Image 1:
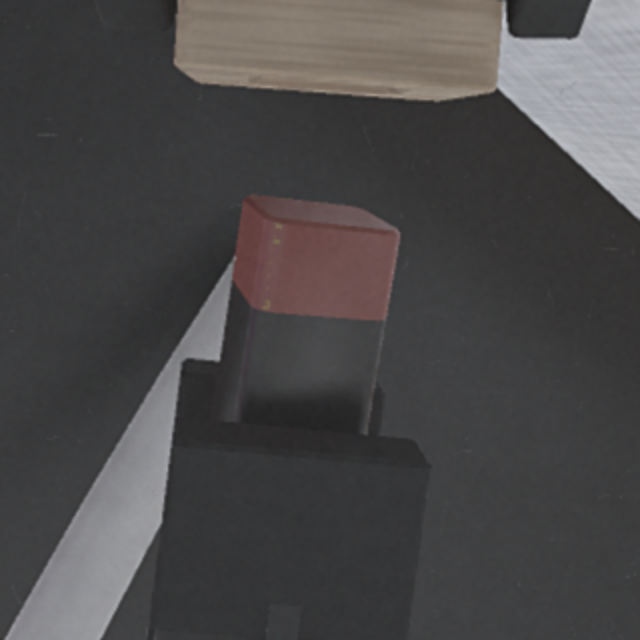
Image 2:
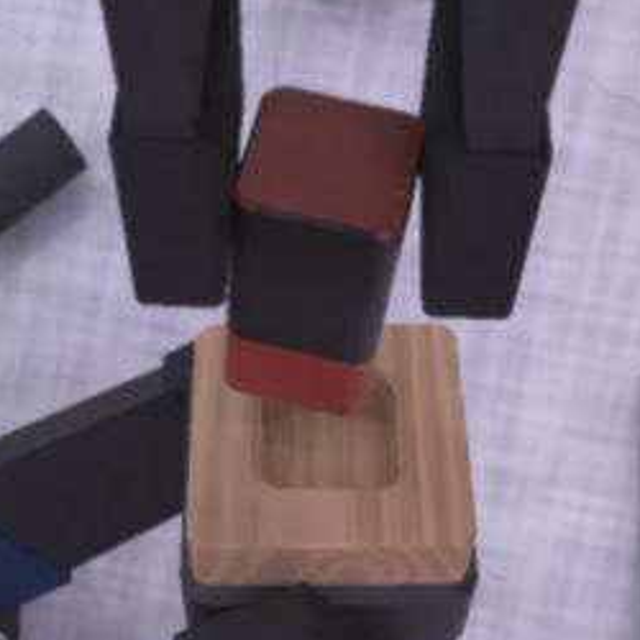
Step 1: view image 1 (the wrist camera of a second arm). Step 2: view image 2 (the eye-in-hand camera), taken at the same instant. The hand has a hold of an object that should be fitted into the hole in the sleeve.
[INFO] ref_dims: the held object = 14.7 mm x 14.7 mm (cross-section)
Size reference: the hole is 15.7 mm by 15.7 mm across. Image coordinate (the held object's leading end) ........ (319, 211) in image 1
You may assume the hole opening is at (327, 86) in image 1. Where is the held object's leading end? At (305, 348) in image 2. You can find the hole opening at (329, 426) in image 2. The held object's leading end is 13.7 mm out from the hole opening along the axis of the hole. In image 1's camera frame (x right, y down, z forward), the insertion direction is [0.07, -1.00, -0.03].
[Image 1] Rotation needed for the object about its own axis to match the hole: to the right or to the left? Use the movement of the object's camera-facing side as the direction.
Left
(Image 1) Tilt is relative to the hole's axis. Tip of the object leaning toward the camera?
Yes
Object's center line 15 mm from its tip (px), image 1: (298, 345)
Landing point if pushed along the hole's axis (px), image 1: (329, 85)
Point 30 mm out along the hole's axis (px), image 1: (307, 354)
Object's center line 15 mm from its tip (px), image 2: (318, 254)
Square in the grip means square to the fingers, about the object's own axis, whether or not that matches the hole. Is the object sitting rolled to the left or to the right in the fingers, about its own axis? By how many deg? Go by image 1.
Right, 10°
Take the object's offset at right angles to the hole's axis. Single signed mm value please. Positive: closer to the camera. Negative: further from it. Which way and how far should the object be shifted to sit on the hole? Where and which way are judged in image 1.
-2.9
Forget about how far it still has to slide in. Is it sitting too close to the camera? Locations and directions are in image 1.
Yes
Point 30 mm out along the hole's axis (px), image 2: (338, 234)
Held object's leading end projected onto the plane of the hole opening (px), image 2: (303, 426)
